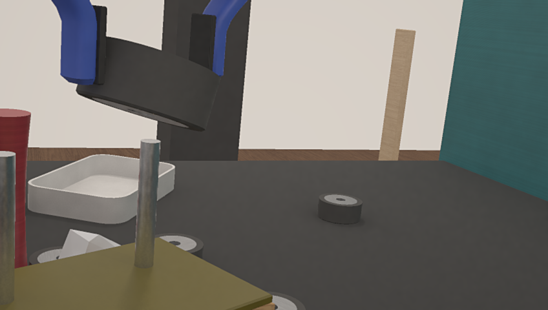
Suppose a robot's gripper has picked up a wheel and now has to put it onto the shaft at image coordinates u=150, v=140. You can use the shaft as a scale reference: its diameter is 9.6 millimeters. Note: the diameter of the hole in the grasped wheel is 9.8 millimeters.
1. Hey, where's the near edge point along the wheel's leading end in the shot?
(144, 110)

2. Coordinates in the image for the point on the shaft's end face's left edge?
(140, 140)

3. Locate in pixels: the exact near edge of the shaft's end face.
(150, 142)

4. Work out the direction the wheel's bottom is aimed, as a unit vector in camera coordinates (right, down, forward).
[-0.28, 0.96, -0.05]

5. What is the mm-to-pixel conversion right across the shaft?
2.1

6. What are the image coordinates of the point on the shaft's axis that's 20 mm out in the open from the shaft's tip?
(152, 100)

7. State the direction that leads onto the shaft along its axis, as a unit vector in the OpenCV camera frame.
[-0.09, 0.97, 0.21]

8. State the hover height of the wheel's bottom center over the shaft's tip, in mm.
29 mm

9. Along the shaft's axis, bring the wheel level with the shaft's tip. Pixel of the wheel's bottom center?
(136, 195)

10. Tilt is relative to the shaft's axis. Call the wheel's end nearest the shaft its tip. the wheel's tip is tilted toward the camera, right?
yes

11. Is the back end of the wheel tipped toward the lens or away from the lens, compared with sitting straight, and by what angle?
Away from the lens, 13°

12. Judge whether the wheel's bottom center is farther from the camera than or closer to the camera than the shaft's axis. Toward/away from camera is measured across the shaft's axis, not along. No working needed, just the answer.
Closer

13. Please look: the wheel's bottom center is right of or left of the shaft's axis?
Left

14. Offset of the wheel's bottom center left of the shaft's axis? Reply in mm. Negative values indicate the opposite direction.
4

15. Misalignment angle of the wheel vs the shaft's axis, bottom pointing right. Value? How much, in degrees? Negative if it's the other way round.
-13

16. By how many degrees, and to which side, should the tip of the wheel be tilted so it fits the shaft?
13° to the right
